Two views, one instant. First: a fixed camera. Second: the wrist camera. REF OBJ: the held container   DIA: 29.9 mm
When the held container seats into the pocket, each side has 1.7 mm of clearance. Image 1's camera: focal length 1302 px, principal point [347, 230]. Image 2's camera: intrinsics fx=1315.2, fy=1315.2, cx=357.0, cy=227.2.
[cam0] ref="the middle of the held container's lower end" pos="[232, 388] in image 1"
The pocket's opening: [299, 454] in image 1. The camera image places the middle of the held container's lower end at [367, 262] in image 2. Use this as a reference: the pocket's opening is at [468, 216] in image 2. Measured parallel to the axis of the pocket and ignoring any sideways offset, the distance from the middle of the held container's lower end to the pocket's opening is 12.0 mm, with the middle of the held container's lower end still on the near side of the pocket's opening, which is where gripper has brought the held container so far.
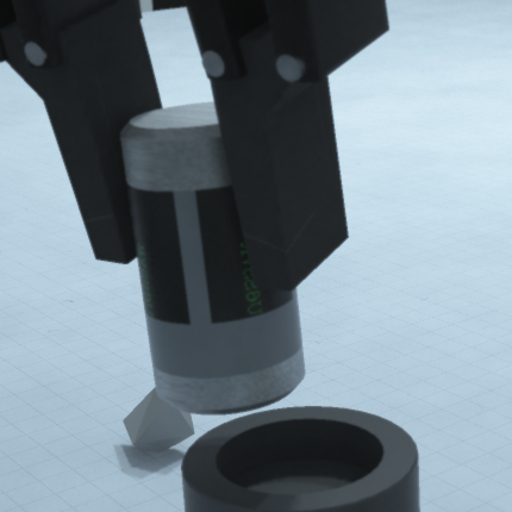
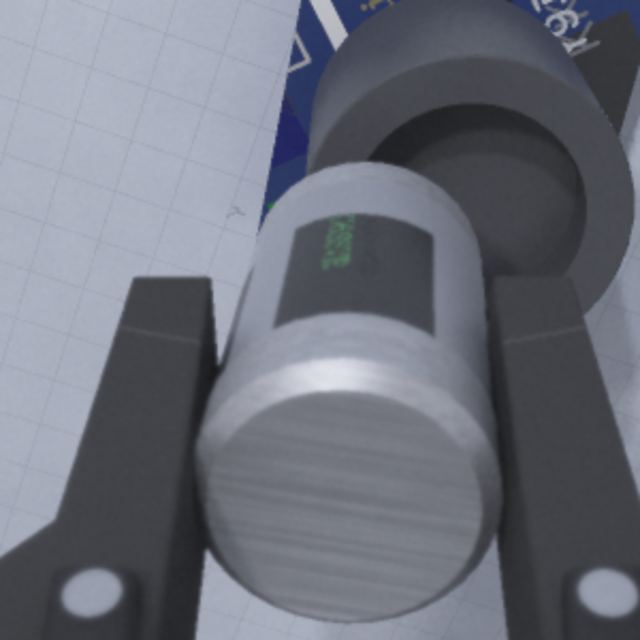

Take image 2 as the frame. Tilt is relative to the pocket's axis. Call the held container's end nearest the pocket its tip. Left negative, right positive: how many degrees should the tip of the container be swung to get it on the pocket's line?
-3°
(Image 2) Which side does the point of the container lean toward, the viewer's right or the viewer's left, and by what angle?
The viewer's right, 3°
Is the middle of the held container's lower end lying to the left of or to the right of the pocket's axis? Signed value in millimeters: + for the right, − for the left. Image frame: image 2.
-14.5
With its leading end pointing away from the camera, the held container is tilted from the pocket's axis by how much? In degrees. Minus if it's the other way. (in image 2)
0
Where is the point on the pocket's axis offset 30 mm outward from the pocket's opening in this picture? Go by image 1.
[291, 311]
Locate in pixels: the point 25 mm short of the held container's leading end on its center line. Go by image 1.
[217, 269]
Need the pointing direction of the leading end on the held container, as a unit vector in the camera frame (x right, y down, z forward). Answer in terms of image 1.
[0.09, 0.96, 0.27]
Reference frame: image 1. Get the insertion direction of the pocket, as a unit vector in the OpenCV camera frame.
[0.04, 0.96, 0.28]
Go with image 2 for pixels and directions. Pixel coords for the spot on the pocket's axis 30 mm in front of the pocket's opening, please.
[489, 310]
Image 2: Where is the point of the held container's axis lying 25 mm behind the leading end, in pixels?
[358, 352]
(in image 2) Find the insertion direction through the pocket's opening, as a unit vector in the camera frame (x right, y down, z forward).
[0.00, -0.38, 0.92]
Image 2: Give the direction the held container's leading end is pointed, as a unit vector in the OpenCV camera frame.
[0.05, -0.39, 0.92]
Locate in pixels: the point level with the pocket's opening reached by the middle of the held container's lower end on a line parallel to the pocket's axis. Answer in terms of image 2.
[366, 228]
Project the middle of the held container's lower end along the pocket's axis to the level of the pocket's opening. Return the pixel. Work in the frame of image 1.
[236, 443]
